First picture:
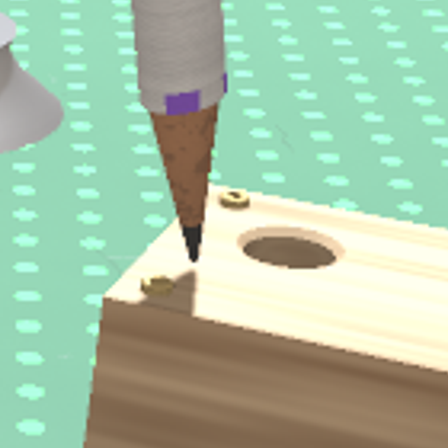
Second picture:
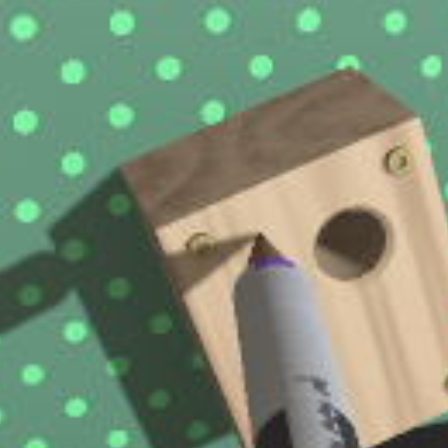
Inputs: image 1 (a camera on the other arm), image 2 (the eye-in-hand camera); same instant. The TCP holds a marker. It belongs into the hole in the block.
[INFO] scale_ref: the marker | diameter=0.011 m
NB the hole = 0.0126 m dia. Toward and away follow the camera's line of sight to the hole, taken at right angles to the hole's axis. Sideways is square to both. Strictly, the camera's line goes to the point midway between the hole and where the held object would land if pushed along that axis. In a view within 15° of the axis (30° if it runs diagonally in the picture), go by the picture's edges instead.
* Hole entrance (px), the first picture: (290, 246)
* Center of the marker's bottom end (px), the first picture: (194, 260)
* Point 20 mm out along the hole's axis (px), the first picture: (316, 105)
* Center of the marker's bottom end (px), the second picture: (259, 236)
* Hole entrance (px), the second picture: (352, 248)
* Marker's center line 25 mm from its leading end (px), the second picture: (273, 297)
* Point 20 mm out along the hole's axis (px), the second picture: (401, 303)
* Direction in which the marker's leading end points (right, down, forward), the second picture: [0.00, -0.51, 0.86]
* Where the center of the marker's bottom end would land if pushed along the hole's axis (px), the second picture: (257, 233)
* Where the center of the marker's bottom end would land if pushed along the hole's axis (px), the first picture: (193, 268)
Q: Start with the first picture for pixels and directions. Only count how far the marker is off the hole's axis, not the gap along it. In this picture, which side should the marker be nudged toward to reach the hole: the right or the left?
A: It should be nudged toward the right.
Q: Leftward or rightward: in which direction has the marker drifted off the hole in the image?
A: Leftward
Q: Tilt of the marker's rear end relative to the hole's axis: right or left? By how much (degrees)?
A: 10.9 degrees left
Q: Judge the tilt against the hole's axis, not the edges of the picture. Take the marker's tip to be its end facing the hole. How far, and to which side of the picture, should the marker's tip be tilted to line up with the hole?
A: 10.9° to the left
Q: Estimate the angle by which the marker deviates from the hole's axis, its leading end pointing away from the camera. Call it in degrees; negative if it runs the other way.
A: +8.4
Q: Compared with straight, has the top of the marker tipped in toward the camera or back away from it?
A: It has tipped 8.4 degrees in toward the camera.
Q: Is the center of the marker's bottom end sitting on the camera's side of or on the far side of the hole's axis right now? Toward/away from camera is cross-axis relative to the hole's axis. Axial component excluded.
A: Camera's side
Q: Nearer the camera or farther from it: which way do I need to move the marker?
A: Farther from it.
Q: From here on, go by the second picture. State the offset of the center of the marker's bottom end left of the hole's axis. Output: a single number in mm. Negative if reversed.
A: +10.2
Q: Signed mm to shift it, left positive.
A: -10.2 mm
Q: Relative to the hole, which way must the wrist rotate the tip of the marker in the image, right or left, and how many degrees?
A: Left, 7.3 degrees
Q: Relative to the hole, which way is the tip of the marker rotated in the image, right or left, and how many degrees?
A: Right, 7.3 degrees
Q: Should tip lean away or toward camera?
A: toward
